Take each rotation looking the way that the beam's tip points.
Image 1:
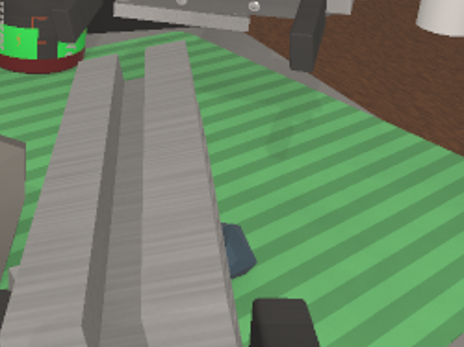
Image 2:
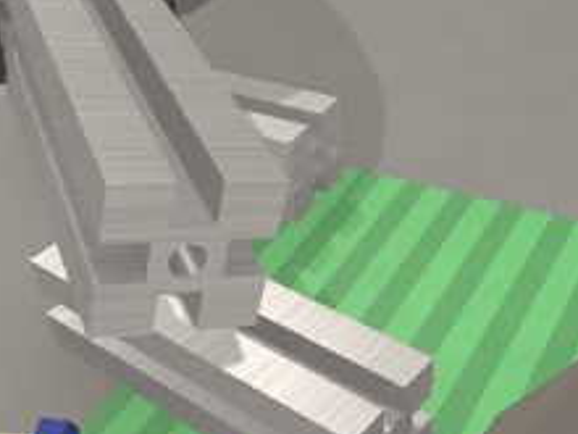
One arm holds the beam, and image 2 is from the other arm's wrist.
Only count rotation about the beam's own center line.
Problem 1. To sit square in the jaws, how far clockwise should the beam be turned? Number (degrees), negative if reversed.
13.3
